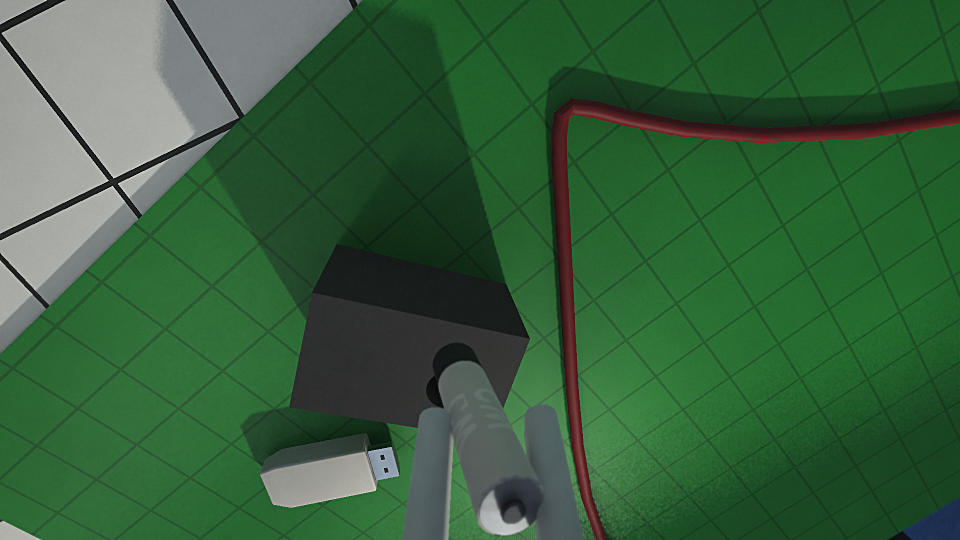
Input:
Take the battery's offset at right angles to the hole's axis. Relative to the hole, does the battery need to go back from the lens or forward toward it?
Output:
Back from the lens, 15.3 mm.
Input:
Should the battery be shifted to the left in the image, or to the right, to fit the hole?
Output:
It should be shifted to the left.
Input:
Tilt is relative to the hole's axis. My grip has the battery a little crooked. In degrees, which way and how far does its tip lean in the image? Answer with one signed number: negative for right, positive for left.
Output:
7°
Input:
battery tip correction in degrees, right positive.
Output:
7
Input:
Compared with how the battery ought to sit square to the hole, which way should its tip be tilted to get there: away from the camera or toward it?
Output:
Toward it
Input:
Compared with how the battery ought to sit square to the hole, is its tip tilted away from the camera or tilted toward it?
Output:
Away from the camera
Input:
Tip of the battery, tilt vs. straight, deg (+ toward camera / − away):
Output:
-5°
